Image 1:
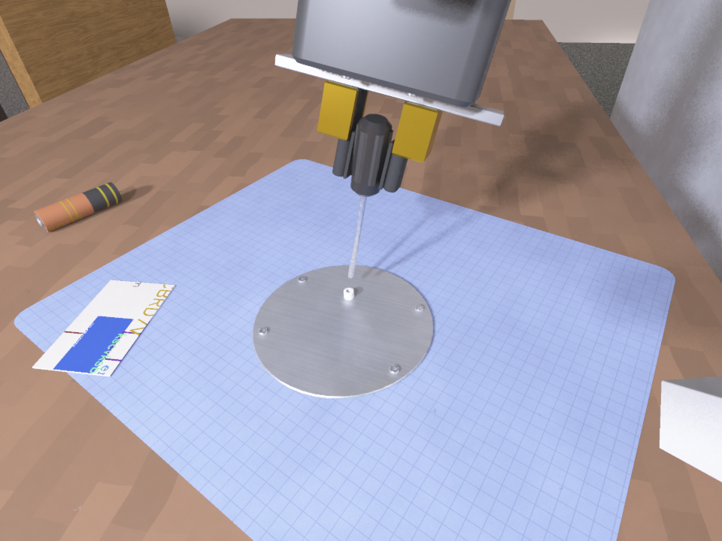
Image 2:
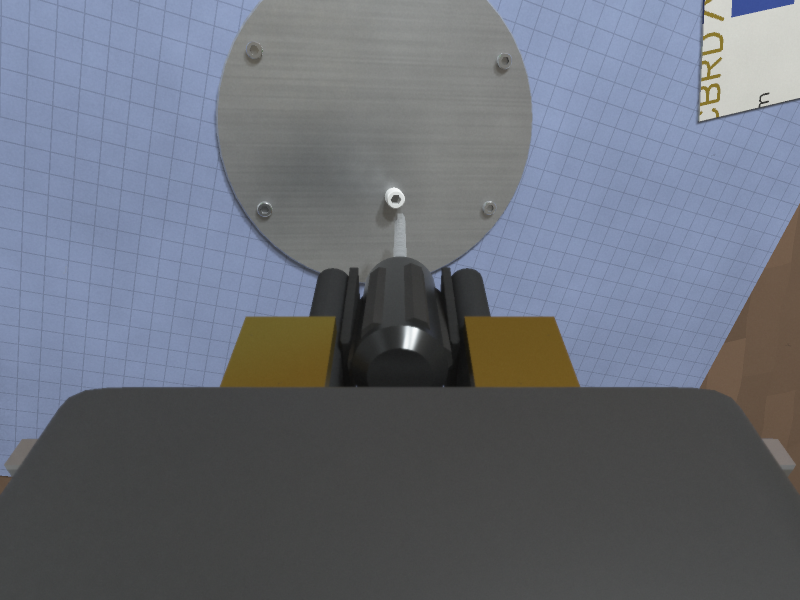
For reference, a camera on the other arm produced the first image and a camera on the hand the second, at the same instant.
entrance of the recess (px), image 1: (348, 290)
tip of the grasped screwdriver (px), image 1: (350, 276)
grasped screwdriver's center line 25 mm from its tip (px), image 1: (354, 250)
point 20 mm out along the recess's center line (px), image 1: (347, 269)
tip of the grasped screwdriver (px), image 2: (399, 217)
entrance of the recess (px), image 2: (396, 199)
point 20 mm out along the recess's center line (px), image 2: (405, 211)
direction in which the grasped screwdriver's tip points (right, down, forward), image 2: [0.00, -0.39, 0.92]
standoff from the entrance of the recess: 9.5 mm
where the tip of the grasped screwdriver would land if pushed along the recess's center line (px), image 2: (395, 211)
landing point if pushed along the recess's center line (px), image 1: (351, 286)
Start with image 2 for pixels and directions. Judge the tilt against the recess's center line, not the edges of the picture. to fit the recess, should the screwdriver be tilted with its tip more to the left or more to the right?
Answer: left
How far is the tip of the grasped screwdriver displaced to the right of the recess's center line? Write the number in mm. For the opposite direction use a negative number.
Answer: 0.0
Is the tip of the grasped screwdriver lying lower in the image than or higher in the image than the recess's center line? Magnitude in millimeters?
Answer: lower, 4.8 mm
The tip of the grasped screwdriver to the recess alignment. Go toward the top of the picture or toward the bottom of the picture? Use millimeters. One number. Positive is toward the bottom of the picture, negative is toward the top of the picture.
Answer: -4.8
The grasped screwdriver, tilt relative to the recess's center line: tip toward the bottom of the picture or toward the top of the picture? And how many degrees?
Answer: 0 degrees
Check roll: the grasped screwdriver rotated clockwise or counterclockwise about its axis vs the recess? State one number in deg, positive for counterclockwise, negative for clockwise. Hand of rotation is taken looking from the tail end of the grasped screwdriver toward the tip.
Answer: +2
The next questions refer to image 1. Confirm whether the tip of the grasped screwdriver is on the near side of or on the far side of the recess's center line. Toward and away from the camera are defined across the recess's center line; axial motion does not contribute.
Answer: far side
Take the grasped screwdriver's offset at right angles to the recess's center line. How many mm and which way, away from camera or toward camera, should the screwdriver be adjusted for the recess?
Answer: 4.4 mm toward the camera.
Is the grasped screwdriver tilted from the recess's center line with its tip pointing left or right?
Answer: left
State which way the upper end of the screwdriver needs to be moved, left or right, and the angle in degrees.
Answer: Left, 9 degrees
